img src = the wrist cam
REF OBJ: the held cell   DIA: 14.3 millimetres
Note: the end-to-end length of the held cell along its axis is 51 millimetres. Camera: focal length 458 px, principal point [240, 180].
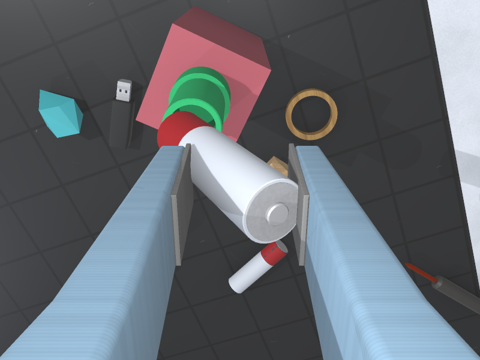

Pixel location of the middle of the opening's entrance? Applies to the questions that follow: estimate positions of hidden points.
[191, 128]
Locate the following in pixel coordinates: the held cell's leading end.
[180, 135]
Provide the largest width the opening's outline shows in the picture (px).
49 px
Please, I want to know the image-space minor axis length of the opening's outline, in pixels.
45 px
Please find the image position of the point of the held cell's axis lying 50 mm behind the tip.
[275, 212]
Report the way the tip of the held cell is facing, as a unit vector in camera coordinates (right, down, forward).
[-0.48, -0.38, 0.79]
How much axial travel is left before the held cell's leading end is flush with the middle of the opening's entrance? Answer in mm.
25.2 mm
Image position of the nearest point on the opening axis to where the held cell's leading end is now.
[183, 155]
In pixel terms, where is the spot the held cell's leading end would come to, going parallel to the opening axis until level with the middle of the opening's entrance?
[189, 110]
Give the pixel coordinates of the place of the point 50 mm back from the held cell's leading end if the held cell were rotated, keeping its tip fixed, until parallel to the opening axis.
[148, 224]
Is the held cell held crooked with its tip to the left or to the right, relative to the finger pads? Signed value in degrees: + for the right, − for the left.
-28
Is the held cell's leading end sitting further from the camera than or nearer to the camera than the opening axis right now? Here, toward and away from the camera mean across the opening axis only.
Nearer
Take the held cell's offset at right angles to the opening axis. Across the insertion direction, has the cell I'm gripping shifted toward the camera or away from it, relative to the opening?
It has shifted toward the camera.
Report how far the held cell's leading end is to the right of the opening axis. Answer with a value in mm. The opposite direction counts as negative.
-2.6
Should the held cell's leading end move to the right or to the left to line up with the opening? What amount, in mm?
Right, 2.6 mm
